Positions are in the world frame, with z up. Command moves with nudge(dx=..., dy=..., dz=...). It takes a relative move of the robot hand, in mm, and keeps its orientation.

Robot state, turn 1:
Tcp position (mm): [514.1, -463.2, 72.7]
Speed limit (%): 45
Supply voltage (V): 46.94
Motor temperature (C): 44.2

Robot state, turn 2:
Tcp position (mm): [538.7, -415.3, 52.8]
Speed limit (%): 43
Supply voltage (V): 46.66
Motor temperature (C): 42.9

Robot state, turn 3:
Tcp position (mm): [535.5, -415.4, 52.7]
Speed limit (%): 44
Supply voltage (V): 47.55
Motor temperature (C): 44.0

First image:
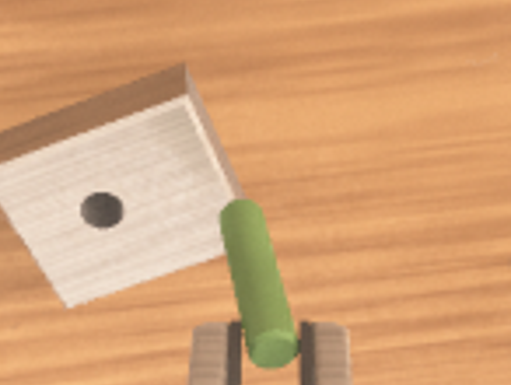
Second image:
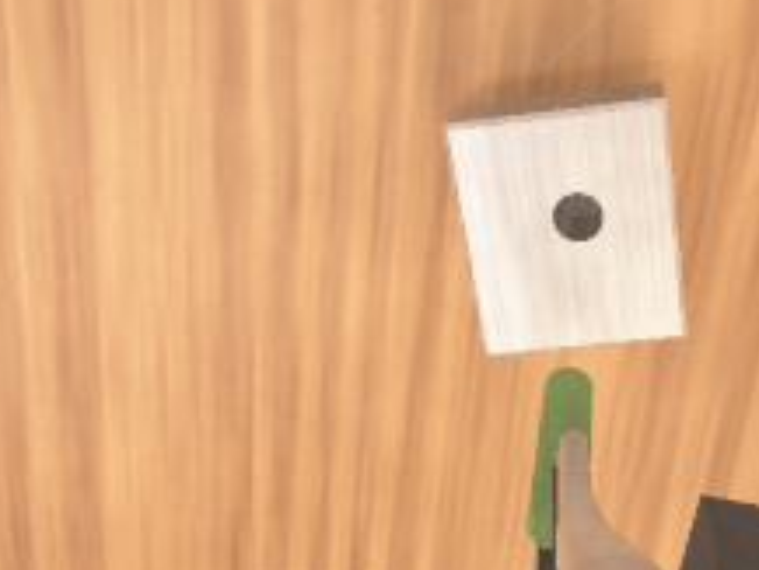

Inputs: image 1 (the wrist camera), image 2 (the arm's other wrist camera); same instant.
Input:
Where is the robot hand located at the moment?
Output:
[535.5, -415.4, 52.7]

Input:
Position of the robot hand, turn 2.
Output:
[538.7, -415.3, 52.8]
